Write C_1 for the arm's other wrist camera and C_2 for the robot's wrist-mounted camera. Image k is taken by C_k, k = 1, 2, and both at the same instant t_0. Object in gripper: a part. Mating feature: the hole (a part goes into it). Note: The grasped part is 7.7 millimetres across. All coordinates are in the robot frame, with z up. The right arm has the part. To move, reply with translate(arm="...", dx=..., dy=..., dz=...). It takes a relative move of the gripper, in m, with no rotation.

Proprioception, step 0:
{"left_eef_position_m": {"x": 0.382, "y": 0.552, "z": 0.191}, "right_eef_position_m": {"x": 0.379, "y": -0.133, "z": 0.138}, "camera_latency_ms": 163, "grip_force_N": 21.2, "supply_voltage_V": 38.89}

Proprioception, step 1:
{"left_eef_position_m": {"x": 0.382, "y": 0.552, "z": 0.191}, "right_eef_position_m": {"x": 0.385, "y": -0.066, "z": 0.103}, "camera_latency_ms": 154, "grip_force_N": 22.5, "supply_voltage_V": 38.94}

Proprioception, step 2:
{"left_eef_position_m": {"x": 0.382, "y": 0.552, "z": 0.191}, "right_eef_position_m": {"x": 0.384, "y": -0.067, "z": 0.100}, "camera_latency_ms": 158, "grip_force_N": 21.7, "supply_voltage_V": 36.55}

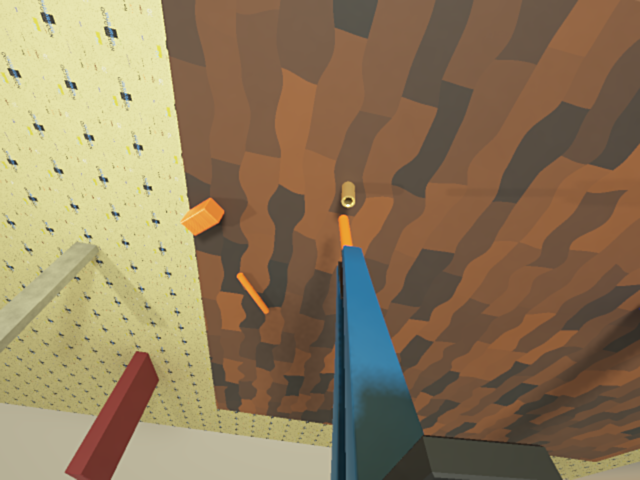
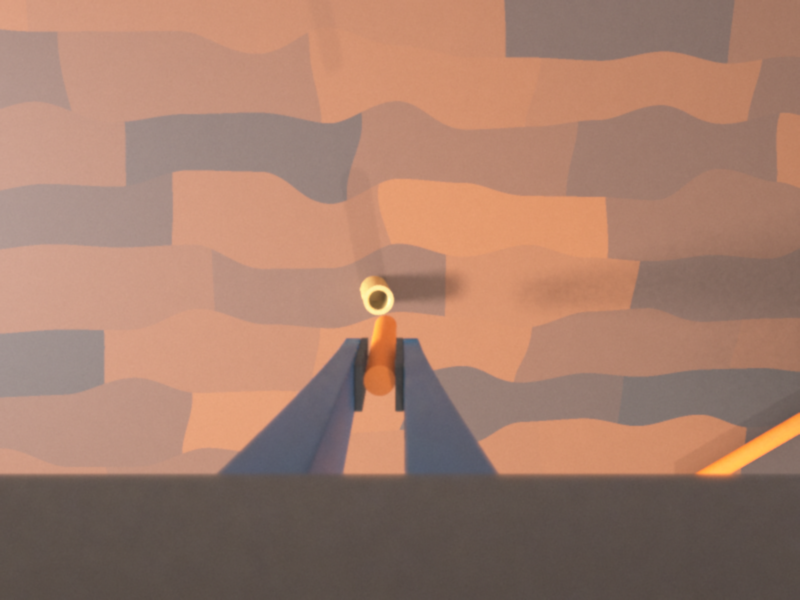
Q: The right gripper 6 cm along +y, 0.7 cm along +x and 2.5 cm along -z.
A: translate(arm="right", dx=0.007, dy=0.060, dz=-0.025)
